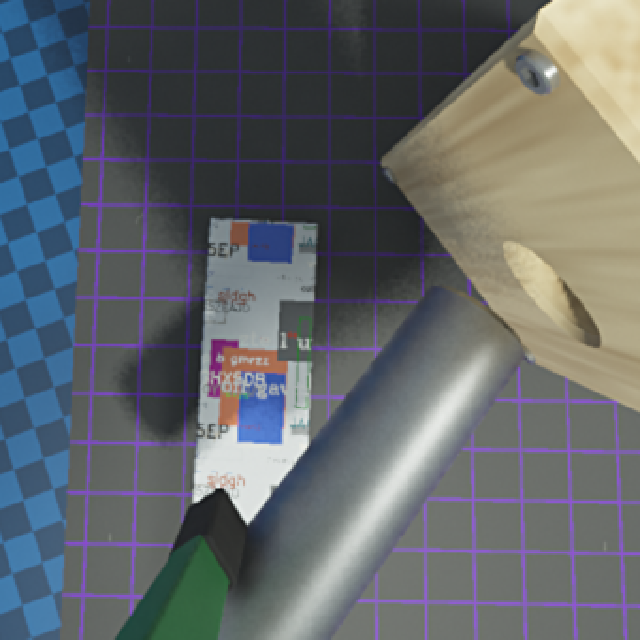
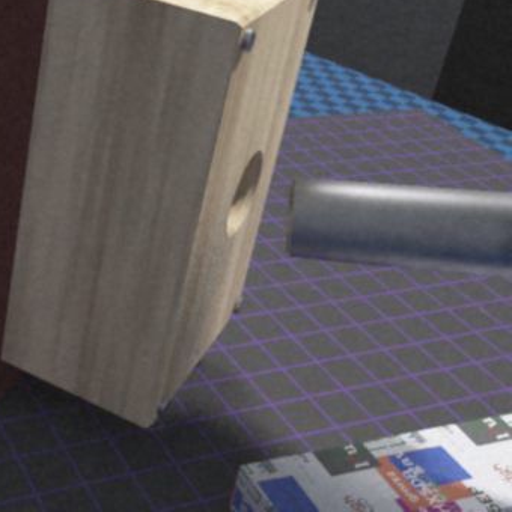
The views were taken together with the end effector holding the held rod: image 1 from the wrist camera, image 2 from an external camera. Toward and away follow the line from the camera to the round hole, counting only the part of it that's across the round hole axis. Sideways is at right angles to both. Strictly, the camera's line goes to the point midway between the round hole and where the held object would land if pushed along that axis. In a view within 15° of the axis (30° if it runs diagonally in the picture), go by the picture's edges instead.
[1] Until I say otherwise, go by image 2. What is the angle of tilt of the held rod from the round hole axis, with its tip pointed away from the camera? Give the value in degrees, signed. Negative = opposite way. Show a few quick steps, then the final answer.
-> If it were straight, the held rod would be seen about 81° from end-on
It's seen about 87° from end-on
Its rear end leans 87 - 81 = 6° away from the camera, so its tip points toward the camera
So: -6

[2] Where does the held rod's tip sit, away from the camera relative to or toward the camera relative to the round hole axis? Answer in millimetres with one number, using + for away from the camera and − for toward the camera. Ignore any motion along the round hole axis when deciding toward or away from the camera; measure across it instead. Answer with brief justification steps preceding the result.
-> Image 2: tip at (289, 216), round hole at (245, 193)
Image 1: tip at (478, 318), round hole at (549, 293)
Let g be the gap along the axis, d the offset away from image 2's camera, and s the offset downward in image 2
s ≈ 2.2 mm
In image 2 it looks 13.6 mm out along the axis: 0.98 g + 0.2 d = 13.6
In image 1 it looks -4.6 mm across the axis (down is positive): 0.73 d - 0.69 s = -4.6
Solving: g = 14.7 mm, d = -4.2 mm
So: -4.2

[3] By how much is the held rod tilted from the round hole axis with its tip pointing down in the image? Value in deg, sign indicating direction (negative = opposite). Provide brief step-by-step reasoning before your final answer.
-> Tip at (289, 216)
50 mm back along its center line: (480, 233)
If it were straight, that would be at (472, 282)
The difference has a component of 49.5 px up in the image
At about 3.76 px/mm, that's 49.5 / 3.76 = 13.2 mm
Its rear end leans asin(13.2 / 50) = 15° that way, so its tip points down in the image
So: 15

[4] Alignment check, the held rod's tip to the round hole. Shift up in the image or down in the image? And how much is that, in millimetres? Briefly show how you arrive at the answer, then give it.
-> Tip at (289, 216), round hole at (245, 193)
Gap along the axis ≈ 14.8 mm
Pushed straight in, it lands at (240, 199)
Its miss has a component of 7.4 px down in the image
Scale that way ≈ 3.42 px/mm
Offset = 7.4 / 3.42 = 2.2 mm
So: Up, 2.2 mm

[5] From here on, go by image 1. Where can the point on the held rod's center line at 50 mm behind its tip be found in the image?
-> (324, 528)

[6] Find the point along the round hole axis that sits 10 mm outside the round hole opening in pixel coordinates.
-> (511, 323)

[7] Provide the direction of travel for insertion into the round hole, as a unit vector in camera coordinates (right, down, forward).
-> [0.80, -0.59, 0.06]

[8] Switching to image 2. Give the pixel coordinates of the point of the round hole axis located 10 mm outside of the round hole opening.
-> (277, 204)

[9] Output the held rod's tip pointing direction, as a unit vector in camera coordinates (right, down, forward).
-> [-0.95, -0.07, 0.30]

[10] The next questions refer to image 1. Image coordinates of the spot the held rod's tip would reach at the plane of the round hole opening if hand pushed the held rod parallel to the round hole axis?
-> (534, 274)

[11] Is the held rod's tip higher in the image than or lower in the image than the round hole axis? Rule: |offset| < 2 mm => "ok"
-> Higher

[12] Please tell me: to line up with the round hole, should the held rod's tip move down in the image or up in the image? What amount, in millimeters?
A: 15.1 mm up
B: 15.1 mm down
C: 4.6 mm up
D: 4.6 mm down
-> D
